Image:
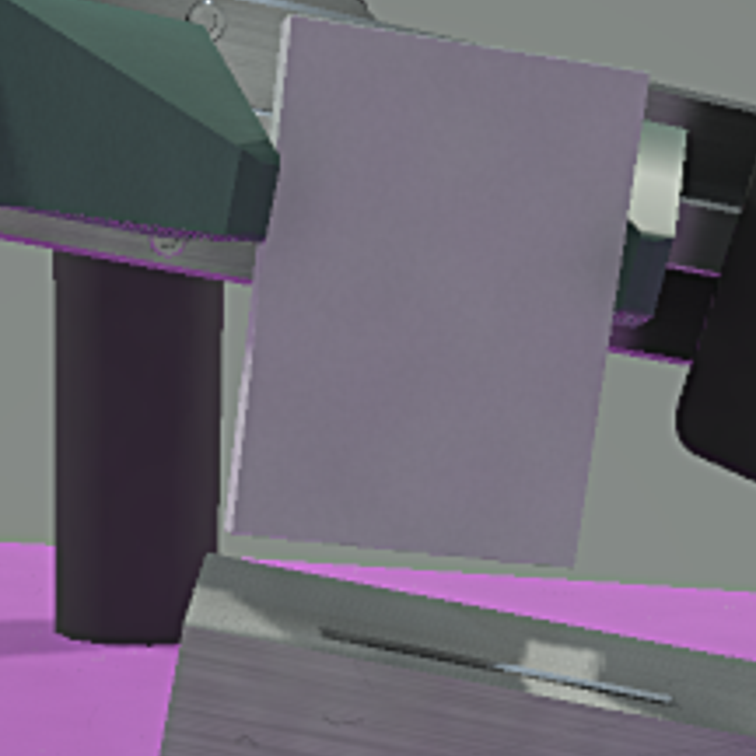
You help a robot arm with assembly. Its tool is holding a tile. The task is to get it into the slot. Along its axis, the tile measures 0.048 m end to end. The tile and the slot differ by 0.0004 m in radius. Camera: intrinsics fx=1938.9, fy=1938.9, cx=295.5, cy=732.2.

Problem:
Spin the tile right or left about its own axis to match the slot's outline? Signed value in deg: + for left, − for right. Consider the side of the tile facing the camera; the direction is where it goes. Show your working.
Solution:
Across its leading end, its midline runs from (227, 531) to (567, 565)
Matched to the slot, that would run from (225, 527) to (575, 570)
So it's rolled about 12° right
Answer: 12
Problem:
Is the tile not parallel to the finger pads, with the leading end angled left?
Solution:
No
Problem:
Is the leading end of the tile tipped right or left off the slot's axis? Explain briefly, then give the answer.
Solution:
Leading end at (401, 549)
30 mm back along its center line: (442, 243)
If it were straight, that would be at (465, 247)
The difference has a component of 24.0 px left
At about 10.3 px/mm, that's 24.0 / 10.3 = 2.3 mm
Its rear end leans asin(2.3 / 30) = 4° that way, so its leading end points right
Answer: Right
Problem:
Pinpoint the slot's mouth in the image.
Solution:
(499, 667)
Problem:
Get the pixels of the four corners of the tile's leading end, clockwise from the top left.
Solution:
(224, 529), (560, 562), (574, 568), (231, 534)
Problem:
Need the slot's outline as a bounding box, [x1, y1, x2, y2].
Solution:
[324, 628, 677, 706]
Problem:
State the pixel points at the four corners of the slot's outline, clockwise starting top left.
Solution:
(324, 628), (668, 696), (677, 706), (324, 637)
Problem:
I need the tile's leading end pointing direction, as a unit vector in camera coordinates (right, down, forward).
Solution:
[-0.12, 0.97, 0.21]
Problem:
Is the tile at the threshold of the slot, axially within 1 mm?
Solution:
No
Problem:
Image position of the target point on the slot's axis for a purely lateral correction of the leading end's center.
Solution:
(520, 573)
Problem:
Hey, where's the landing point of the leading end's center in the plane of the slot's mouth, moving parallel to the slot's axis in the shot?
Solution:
(380, 643)
